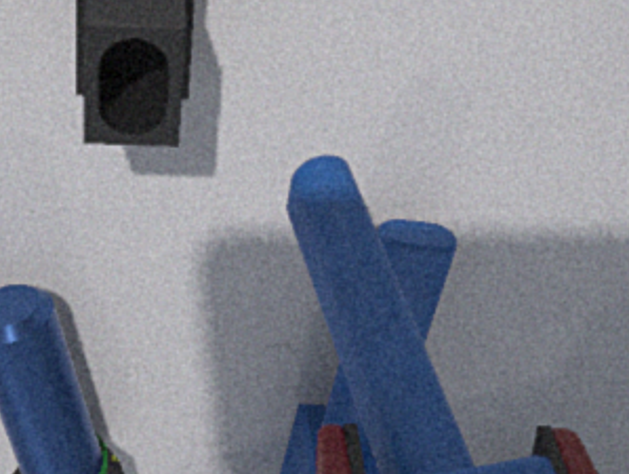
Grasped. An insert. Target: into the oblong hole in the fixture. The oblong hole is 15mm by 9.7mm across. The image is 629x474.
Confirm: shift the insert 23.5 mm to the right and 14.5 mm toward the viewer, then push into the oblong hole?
No. That move goes the wrong way. Swing the insert's tail end 9° to the left and 17° toward the viewer, pivoting on its leading end. Turn it 3° clockwise, as seen from its tail end. Shift the insert 23.5 mm to the left and 14.5 mm toward the viewer. Then guide it straight in.

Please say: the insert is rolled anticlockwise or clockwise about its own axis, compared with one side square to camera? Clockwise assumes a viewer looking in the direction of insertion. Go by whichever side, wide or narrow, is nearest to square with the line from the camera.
Clockwise

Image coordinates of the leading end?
(316, 185)

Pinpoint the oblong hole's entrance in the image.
(133, 87)

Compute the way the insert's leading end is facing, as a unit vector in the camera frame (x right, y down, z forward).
[-0.21, -0.73, 0.65]

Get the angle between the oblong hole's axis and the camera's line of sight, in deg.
28

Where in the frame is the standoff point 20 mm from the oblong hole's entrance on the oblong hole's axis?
(131, 164)

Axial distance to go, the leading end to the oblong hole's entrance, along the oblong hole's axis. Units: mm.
7.2 mm

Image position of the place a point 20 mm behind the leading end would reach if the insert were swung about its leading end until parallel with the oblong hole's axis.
(336, 273)
